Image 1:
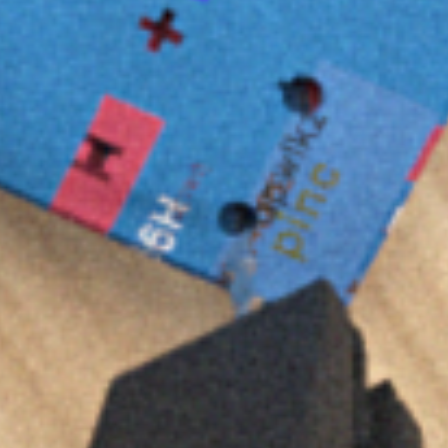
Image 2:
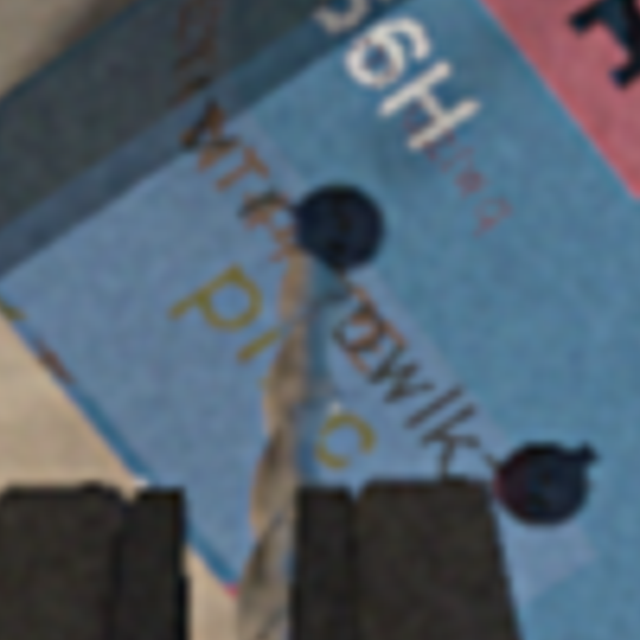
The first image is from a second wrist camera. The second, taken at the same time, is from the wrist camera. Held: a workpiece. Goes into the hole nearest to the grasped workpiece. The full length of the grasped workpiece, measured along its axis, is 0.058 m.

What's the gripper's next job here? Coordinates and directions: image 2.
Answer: Swing the workpiece's rear end 2° right, pivoting on its leading end. Move the workpiece 0.7 mm right. Then guide it straight in.
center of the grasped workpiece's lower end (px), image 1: (242, 244)
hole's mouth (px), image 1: (237, 220)
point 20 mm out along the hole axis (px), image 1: (240, 294)
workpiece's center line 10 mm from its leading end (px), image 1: (245, 284)
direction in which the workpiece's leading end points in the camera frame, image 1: [-0.04, -0.17, 0.98]
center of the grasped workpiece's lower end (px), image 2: (319, 282)
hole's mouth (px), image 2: (337, 228)
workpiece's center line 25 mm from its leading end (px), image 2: (282, 579)
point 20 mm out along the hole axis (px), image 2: (330, 445)
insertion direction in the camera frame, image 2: [0.05, -0.23, 0.97]
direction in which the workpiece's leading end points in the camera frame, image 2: [0.08, -0.24, 0.97]
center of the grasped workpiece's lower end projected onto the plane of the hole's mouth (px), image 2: (321, 229)
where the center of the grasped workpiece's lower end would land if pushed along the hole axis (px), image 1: (241, 226)
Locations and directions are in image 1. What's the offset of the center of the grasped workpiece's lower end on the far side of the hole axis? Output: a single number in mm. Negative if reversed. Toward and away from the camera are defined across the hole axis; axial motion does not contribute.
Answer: 0.6
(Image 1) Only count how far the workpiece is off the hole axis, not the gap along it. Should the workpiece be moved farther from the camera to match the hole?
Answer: No
